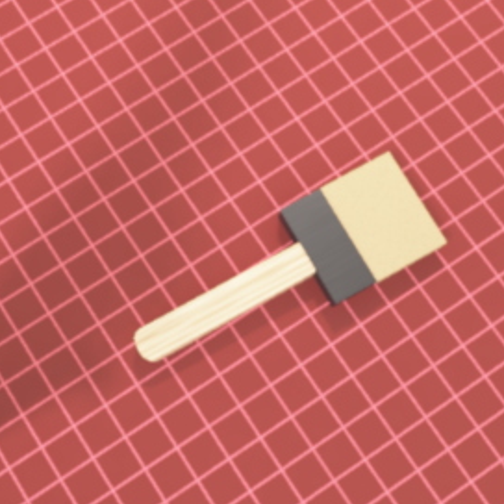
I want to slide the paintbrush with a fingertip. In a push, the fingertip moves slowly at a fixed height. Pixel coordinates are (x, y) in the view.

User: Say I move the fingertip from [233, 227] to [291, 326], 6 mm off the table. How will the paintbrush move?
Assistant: It slides, and turns counterclockwise by about 30° (seen from above).
